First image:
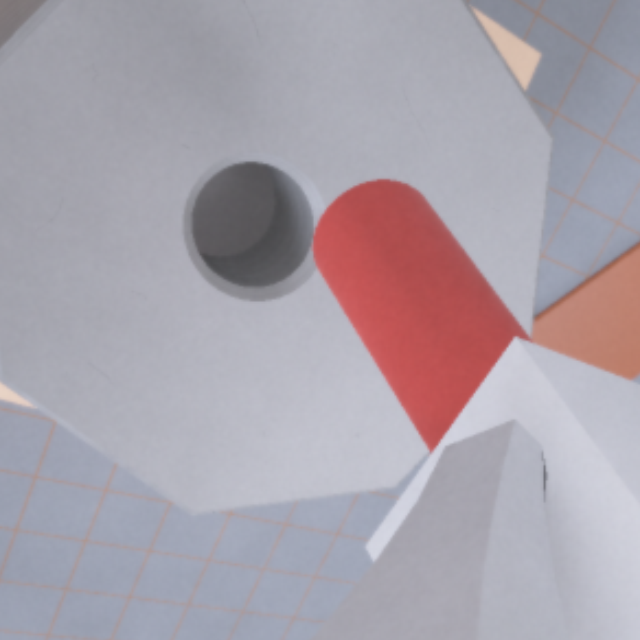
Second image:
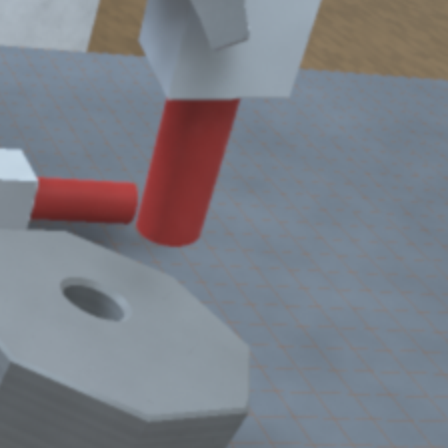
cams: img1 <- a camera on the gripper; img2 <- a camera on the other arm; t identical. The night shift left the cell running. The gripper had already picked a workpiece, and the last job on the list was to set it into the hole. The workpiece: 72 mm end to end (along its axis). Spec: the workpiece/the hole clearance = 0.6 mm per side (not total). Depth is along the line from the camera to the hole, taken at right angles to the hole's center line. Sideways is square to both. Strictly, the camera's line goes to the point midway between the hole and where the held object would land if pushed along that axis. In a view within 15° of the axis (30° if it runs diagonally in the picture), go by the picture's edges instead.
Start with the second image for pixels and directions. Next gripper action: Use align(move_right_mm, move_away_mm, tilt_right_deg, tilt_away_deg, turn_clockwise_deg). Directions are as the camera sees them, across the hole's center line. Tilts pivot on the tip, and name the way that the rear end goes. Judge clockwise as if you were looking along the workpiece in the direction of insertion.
align(-7.8, 0.2, 11, 14, 0)
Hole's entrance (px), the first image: (258, 229)
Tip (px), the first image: (375, 239)
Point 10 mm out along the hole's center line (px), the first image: (283, 248)
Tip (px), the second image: (168, 227)
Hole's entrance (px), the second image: (95, 298)
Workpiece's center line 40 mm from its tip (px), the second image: (209, 74)
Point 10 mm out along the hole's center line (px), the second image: (112, 265)
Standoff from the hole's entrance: 25 mm
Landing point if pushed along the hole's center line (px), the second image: (123, 312)
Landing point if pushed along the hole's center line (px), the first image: (302, 193)
